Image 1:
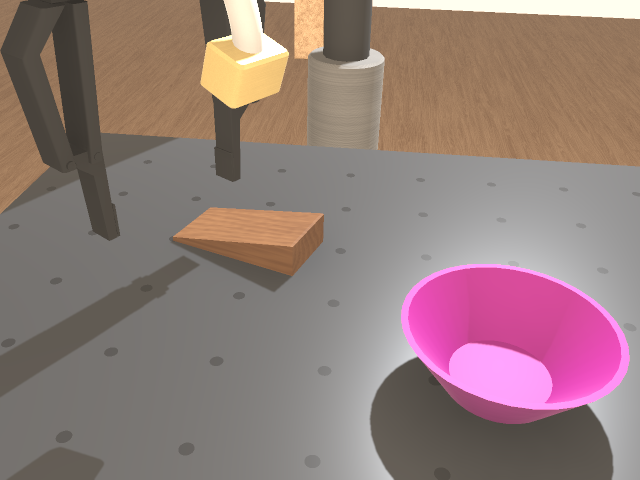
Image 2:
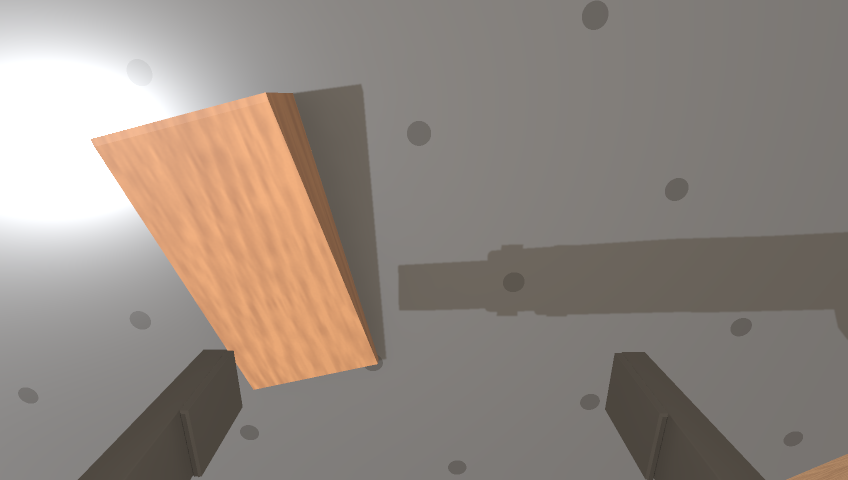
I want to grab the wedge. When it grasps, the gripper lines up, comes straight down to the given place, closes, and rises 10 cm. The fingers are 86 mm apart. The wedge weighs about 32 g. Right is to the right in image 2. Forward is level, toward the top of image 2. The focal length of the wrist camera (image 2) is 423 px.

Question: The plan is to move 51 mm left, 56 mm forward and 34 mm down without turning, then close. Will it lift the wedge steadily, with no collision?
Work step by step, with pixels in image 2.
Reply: Open fingertips: (69, 121) and (392, 123)
Their height above the table: 12 mm
Way in: clear.
The fingers overlap it by 10 mm from their tips.
Width at the pads: 46 mm
Once gripped, the pads press on it about 5° from head-on.
Weight: about 32 g
Center of mass: (250, 229), 31 mm horizontally from the middle of where it's gripped
The pads can hold that.
Answer: Yes.
